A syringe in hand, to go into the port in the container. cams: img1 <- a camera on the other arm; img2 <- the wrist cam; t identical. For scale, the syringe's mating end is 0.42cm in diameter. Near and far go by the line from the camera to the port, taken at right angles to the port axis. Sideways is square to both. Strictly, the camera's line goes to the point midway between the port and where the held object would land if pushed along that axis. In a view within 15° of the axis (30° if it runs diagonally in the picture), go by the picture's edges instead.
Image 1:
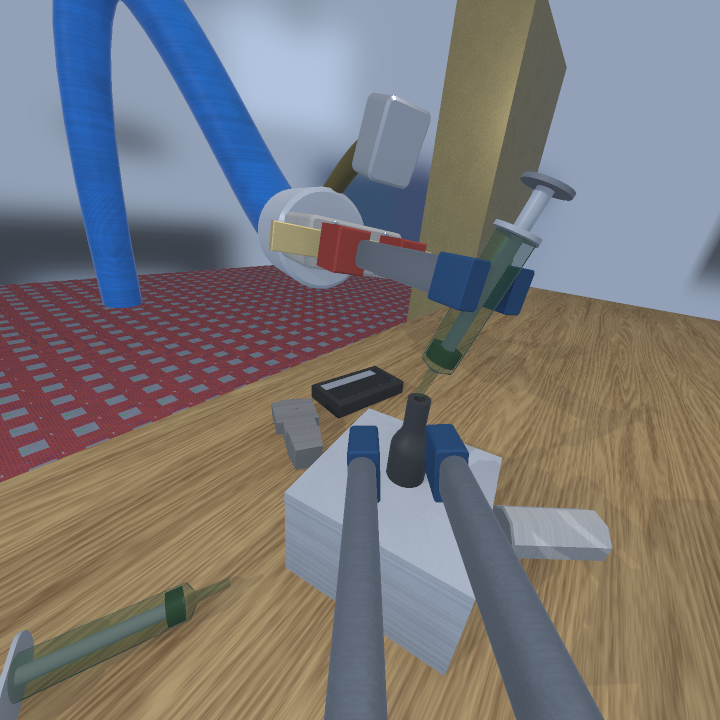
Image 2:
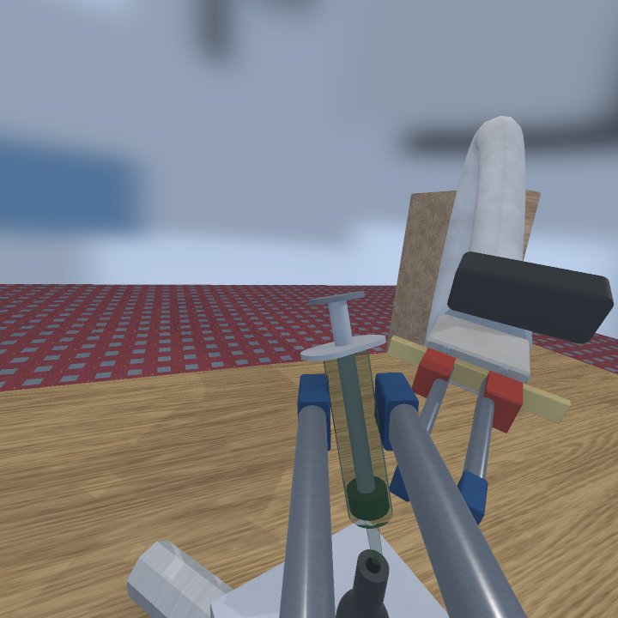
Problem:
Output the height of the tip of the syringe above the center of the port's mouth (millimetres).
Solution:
2.1 mm
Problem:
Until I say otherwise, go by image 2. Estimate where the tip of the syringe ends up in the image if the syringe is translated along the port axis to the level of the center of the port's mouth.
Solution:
(376, 565)
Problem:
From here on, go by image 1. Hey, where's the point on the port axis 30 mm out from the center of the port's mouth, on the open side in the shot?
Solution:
(432, 332)
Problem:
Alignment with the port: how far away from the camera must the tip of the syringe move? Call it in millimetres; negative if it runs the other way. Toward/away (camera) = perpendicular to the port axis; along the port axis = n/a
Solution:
0.9
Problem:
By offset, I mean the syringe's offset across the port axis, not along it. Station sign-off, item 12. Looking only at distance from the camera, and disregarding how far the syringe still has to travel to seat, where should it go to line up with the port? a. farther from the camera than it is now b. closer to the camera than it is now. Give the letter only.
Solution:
a
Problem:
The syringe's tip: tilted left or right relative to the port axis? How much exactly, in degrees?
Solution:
left, 18°
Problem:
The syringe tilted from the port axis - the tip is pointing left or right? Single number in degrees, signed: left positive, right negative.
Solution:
18
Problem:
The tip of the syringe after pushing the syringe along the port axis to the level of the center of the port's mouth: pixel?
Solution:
(417, 399)
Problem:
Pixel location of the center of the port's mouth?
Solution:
(419, 398)
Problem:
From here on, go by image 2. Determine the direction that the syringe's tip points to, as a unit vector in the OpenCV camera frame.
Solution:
[0.16, 0.99, 0.06]
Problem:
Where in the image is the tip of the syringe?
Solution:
(377, 560)
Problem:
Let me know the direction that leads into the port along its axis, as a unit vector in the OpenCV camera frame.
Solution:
[-0.08, 0.96, 0.26]
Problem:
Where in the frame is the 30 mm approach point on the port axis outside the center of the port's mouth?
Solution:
(387, 488)
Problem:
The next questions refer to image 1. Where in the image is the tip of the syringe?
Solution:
(418, 395)
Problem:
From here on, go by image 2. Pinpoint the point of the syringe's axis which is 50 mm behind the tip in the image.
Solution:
(353, 407)
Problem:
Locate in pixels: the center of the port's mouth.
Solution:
(373, 565)
